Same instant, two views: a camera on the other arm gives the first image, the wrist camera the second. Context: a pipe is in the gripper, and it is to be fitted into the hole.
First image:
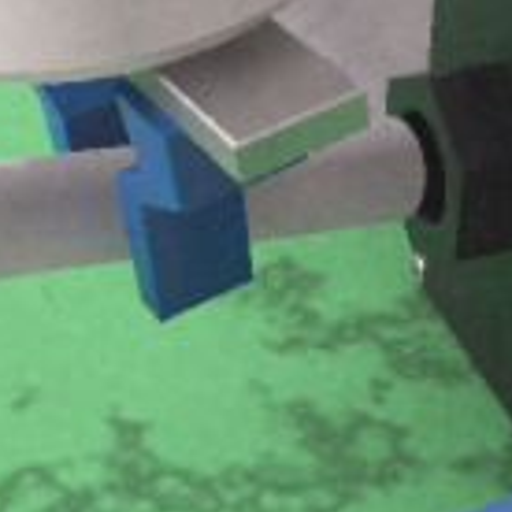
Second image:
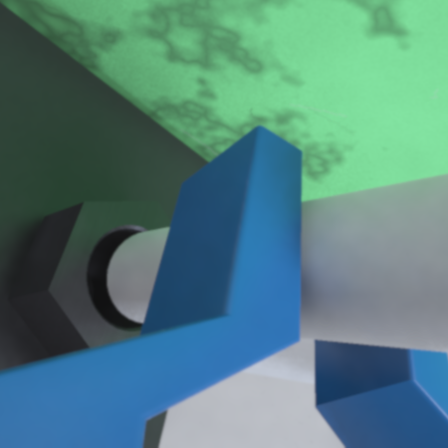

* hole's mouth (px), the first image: (419, 168)
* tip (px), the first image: (392, 169)
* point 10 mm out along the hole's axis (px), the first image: (364, 179)
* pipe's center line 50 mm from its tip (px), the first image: (127, 203)
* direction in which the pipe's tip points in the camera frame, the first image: [0.89, -0.14, 0.44]
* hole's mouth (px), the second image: (133, 276)
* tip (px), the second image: (152, 276)
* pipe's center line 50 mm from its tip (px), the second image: (329, 267)
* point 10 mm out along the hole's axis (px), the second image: (167, 269)
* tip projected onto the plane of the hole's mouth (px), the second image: (137, 279)
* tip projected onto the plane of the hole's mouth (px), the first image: (417, 164)

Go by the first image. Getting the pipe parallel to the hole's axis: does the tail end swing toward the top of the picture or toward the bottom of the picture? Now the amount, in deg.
down, 3.0°

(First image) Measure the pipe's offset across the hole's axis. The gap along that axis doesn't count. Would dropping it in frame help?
Yes

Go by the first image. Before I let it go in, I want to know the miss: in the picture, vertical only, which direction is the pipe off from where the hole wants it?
Up

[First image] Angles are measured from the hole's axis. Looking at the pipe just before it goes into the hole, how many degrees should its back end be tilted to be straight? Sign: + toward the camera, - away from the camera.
-15.1°

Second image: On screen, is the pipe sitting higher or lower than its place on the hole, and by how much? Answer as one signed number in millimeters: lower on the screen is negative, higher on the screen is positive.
-0.7 mm
